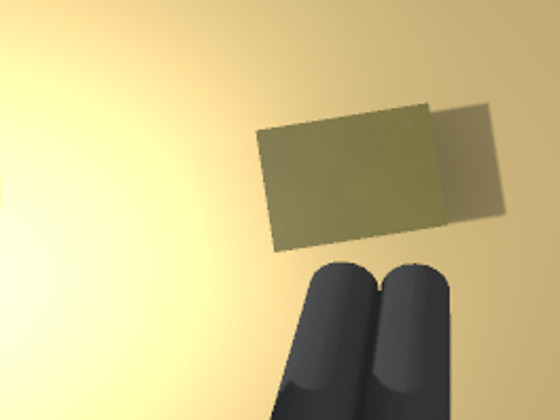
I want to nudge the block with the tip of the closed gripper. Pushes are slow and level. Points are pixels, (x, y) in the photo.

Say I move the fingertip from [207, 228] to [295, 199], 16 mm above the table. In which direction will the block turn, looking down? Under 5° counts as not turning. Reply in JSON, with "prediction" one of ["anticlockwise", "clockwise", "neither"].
{"prediction": "neither"}
